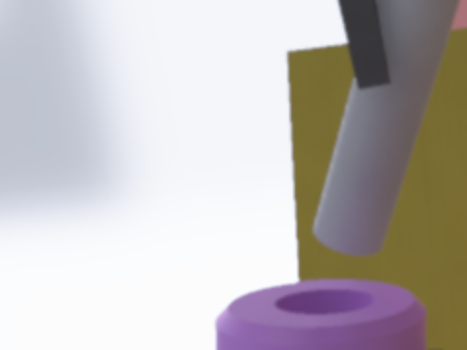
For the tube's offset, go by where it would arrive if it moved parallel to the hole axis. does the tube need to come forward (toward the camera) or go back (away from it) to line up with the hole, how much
forward, 38.8 mm
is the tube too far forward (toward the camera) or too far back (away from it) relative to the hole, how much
too far back, 38.8 mm
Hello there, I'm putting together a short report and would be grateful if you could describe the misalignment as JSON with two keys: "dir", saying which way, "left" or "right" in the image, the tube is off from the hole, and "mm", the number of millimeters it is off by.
{"dir": "right", "mm": 5.0}
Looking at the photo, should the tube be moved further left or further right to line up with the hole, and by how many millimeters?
Further left, 5.0 mm
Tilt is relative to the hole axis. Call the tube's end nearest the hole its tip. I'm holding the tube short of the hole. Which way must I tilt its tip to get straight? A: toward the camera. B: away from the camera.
A
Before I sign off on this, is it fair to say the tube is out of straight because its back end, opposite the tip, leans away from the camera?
No
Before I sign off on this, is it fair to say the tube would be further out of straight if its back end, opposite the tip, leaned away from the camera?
No
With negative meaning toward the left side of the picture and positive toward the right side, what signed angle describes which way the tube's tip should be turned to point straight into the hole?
+15°
